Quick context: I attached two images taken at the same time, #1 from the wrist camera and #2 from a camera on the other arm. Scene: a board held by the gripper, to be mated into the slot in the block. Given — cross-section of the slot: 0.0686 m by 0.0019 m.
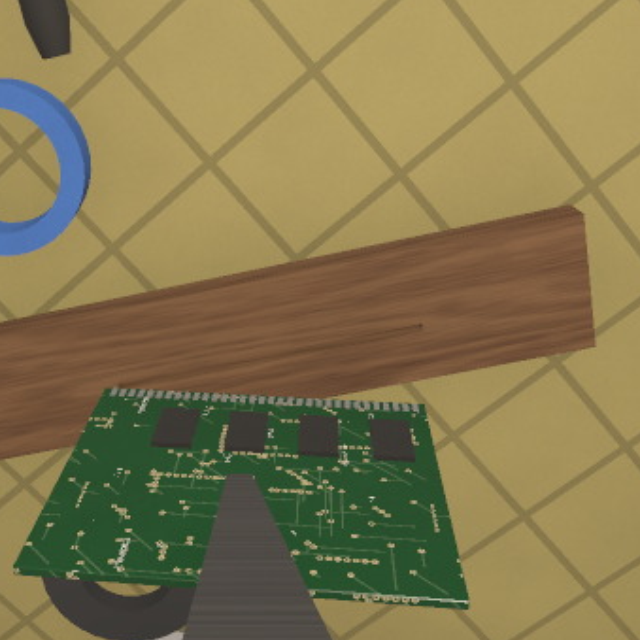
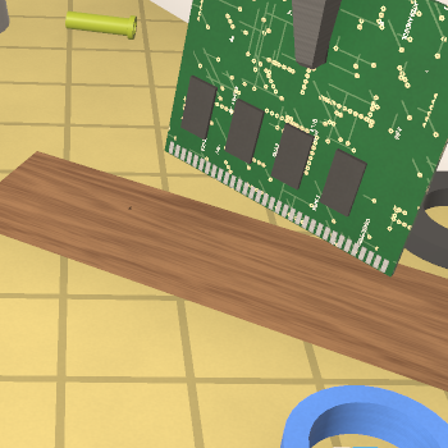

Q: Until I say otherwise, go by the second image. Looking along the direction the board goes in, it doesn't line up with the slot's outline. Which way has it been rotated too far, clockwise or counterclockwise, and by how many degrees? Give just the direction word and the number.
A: clockwise 13

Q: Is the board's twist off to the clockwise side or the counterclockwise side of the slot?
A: clockwise

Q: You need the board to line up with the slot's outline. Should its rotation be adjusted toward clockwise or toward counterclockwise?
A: It should be adjusted toward counterclockwise.

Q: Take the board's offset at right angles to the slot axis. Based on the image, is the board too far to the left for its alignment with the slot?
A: No

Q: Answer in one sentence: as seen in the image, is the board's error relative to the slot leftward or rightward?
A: Its error is rightward.

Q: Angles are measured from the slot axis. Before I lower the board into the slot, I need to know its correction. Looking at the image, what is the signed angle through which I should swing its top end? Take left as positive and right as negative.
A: 5°

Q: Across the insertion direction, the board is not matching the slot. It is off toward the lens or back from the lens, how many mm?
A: Back from the lens, 4.3 mm.

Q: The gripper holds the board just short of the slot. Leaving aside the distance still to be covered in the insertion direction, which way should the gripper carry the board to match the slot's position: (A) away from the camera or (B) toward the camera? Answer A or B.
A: B

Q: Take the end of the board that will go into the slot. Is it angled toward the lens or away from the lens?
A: Away from the lens

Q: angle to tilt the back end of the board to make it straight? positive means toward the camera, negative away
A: -2°

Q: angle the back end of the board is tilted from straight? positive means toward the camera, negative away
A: +2°
